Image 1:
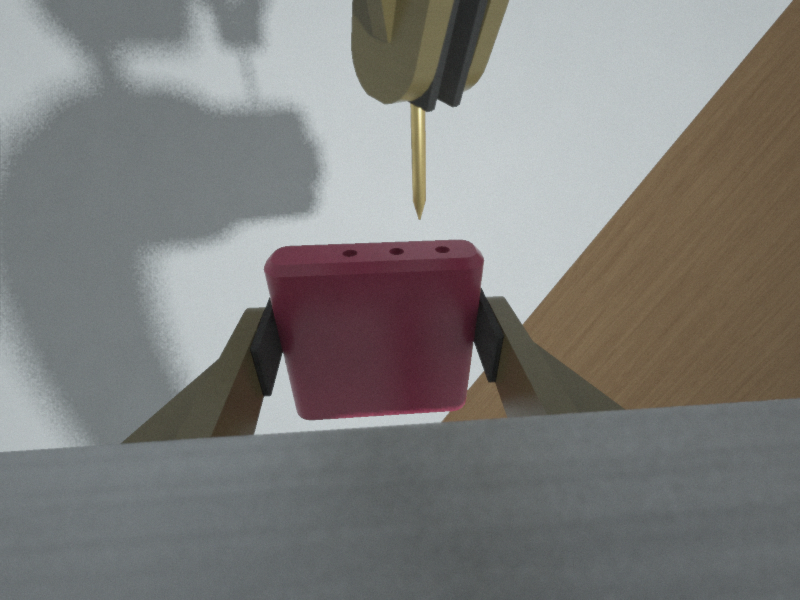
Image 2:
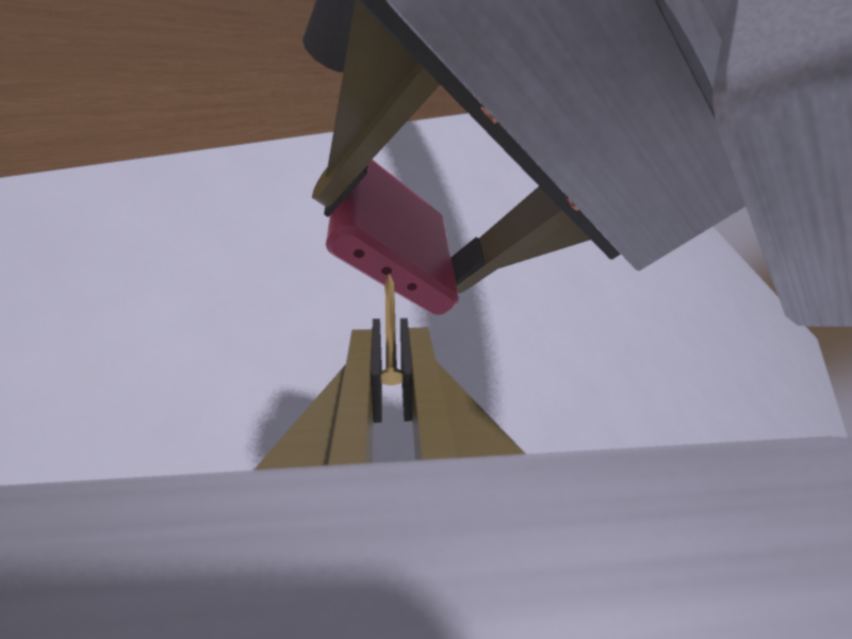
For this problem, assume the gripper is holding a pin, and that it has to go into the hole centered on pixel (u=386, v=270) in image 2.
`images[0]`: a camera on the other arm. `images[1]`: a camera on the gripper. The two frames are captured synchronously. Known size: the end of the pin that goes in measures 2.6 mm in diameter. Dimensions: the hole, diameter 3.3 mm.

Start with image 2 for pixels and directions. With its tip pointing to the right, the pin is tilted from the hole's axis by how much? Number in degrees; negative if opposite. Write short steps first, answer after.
Tip at [389, 274]
30 mm back along its center line: [391, 369]
If it were straight, that would be at [391, 365]
The difference has a component of 0.3 px to the left
At about 4.56 px/mm, that's 0.3 / 4.56 = 0.1 mm
Its back end leans asin(0.1 / 30) = 0° that way
Answer: 0

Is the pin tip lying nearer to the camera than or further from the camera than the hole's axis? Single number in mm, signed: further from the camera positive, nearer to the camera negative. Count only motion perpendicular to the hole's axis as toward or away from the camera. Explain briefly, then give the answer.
Image 2: tip at [389, 274], hole at [386, 270]
Image 1: tip at [419, 219], hole at [396, 251]
Let g be the gap along the axis, d the offset away from image 2's camera, and s the offset to the right in image 2
s ≈ 0.7 mm
In image 2 it looks 0.9 mm out along the axis: 0.65 g + 0.76 d = 0.9
In image 1 it looks 4.5 mm across the axis (right is positive): -0.7 d - 0.72 s = 4.5
Solving: g = 9.7 mm, d = -7.1 mm
Answer: -7.1

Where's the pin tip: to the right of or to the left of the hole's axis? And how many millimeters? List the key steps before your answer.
Tip at [389, 274], hole at [386, 270]
Gap along the axis ≈ 9.8 mm
Pushed straight in, it lands at [388, 251]
Its miss has a component of 2.4 px to the right
Scale that way ≈ 3.46 px/mm
Offset = 2.4 / 3.46 = 0.7 mm
Answer: 0.7 mm right

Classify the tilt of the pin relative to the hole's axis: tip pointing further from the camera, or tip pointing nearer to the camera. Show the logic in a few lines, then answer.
If it were straight, the pin would be seen about 41° from end-on
It's seen about 44° from end-on
Its back end leans 44 - 41 = 3° further from the camera, so its tip points nearer to the camera
Answer: nearer
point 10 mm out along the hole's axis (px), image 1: [396, 207]
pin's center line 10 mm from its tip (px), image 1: [418, 166]
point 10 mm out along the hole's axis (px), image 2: [387, 294]
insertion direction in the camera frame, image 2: [-0.08, -0.73, 0.68]
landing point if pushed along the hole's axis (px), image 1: [418, 264]

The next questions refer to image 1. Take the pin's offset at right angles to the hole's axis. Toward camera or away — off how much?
5.5 mm toward the camera.

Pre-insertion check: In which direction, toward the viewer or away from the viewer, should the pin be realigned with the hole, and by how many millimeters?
Away from the viewer, 5.5 mm
